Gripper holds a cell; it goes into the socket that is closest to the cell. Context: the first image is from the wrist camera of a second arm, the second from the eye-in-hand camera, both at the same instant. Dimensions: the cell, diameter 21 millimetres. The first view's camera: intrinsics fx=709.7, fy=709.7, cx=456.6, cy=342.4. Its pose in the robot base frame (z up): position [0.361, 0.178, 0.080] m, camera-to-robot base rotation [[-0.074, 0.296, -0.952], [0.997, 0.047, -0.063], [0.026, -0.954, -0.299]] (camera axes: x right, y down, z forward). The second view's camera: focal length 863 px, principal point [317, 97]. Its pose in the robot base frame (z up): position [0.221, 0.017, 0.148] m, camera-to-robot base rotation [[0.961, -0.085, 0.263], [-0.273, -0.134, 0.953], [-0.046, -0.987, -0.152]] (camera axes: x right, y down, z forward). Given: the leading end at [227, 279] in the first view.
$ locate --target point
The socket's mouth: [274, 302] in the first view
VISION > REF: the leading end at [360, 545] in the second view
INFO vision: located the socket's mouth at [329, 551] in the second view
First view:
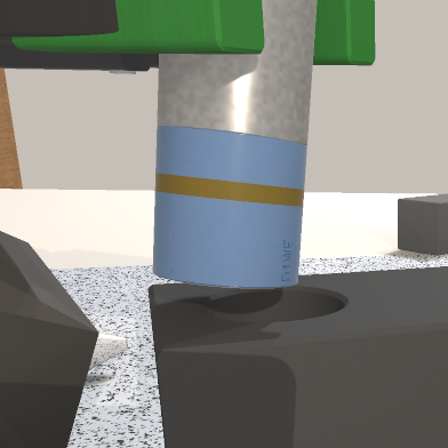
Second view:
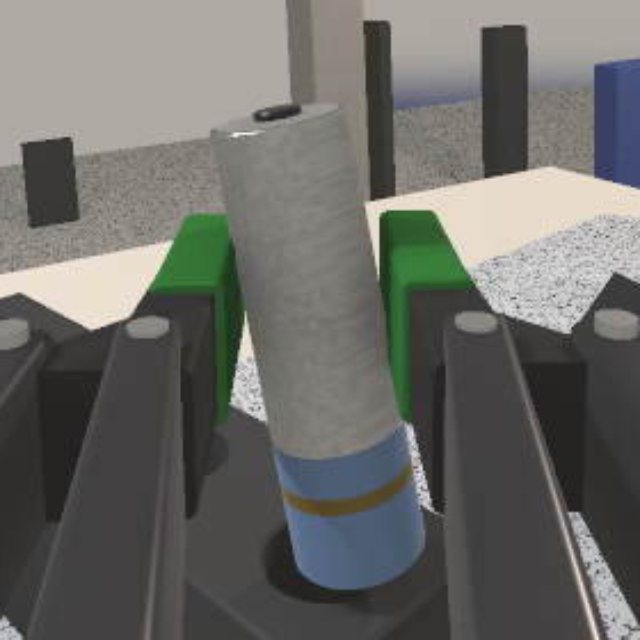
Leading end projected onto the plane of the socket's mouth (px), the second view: [361, 569]
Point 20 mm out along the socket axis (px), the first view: [267, 172]
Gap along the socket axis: 4.3 mm
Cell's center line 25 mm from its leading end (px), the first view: [235, 108]
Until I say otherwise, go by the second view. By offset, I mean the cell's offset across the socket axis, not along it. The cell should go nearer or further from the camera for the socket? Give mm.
Further, 4.6 mm.
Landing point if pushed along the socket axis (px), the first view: [229, 306]
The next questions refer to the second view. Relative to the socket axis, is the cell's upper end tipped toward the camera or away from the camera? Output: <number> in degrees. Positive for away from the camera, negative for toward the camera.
2
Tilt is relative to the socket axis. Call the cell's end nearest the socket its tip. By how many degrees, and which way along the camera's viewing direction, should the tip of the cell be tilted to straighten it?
2° away from the camera
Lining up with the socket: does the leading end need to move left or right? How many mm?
Left, 5.0 mm
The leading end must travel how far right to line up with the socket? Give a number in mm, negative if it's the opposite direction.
-5.0
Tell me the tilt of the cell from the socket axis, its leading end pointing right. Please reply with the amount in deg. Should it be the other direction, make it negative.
8
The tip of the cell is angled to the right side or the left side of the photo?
It is angled to the right side.
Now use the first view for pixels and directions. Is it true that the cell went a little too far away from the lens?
No
